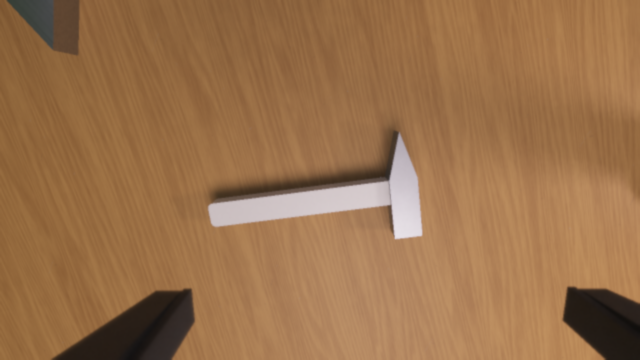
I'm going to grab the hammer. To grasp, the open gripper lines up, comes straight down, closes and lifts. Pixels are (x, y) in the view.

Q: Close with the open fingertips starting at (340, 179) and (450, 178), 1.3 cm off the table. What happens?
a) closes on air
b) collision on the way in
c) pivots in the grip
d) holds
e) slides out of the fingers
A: d
